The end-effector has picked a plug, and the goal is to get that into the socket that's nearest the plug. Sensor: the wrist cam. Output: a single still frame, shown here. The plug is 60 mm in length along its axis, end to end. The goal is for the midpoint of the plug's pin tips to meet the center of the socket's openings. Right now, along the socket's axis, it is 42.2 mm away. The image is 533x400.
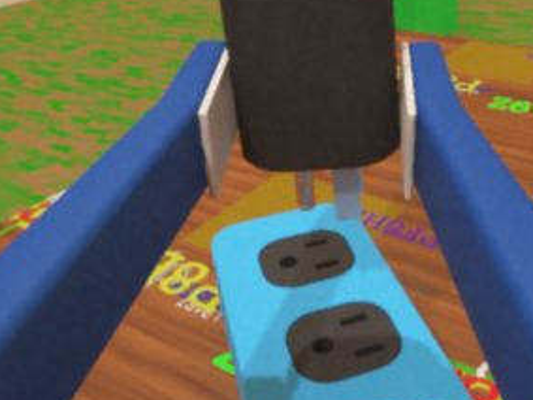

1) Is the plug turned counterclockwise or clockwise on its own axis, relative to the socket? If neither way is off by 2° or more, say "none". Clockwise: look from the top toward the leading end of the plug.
clockwise
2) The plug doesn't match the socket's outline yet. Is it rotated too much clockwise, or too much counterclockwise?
It's rotated too much clockwise.
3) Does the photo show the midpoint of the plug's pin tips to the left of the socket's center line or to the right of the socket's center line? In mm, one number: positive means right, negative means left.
-1
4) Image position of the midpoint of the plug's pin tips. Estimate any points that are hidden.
[330, 206]
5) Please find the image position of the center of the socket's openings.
[343, 338]
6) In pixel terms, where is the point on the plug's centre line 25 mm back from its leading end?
[321, 116]
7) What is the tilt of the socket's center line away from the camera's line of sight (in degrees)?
48
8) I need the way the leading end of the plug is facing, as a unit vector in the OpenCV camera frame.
[0.07, 0.94, 0.35]
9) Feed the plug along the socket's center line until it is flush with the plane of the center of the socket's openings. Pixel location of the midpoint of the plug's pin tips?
[340, 340]
